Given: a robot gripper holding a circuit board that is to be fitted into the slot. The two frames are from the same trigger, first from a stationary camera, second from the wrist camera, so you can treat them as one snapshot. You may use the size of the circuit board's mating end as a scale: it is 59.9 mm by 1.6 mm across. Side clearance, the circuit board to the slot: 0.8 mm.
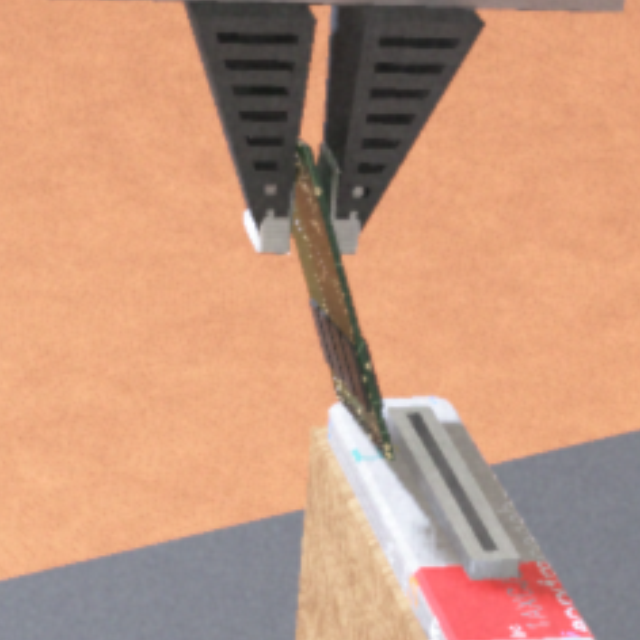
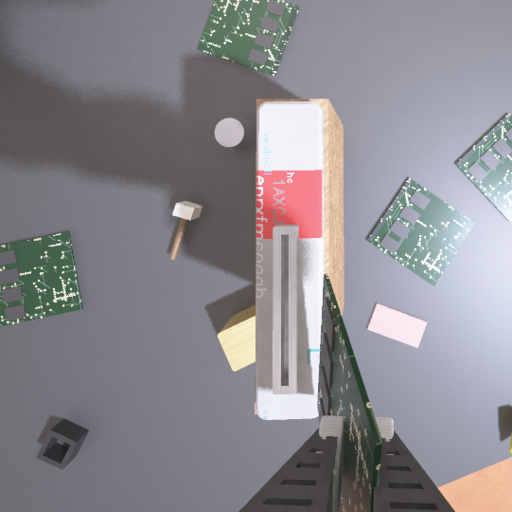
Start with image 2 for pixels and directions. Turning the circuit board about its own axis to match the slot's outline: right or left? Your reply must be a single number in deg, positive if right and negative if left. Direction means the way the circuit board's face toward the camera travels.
-2
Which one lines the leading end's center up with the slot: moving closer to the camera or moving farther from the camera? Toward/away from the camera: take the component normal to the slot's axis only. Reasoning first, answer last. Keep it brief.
Image 2: leading end at (322, 342), slot at (284, 309)
Image 1: leading end at (364, 427), slot at (450, 478)
Let g be the gap along the axis, d the offset away from image 2's camera, and s the offset to the right in image 2
s ≈ 18.6 mm
In image 2 it looks 4.2 mm out along the axis: 0.42 g + 0.9 d - 0.12 s = 4.2
In image 1 it looks 8.7 mm out along the axis: 0.89 g + 0.45 d + 0.02 s = 8.7
Solving: g = 7.5 mm, d = 3.6 mm
Answer: closer
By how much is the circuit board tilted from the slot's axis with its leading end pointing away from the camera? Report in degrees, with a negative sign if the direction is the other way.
-9
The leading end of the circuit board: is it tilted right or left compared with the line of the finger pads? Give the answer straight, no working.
left
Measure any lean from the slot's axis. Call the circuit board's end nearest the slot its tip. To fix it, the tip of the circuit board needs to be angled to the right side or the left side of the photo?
It needs to be angled to the right side.
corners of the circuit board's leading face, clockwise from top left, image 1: (337, 399), (344, 397), (394, 458), (387, 461)
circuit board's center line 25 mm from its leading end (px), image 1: (334, 313)
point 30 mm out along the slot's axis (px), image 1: (463, 346)
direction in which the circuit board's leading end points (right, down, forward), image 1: [0.27, 0.93, 0.23]
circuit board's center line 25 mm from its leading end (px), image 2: (334, 398)
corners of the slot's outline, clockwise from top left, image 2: (281, 234), (288, 234), (288, 385), (280, 386)
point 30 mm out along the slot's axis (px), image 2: (264, 347)
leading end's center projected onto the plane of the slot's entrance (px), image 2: (324, 333)
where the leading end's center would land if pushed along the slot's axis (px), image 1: (362, 460)
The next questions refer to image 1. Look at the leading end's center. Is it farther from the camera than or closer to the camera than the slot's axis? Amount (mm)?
4.8 mm farther
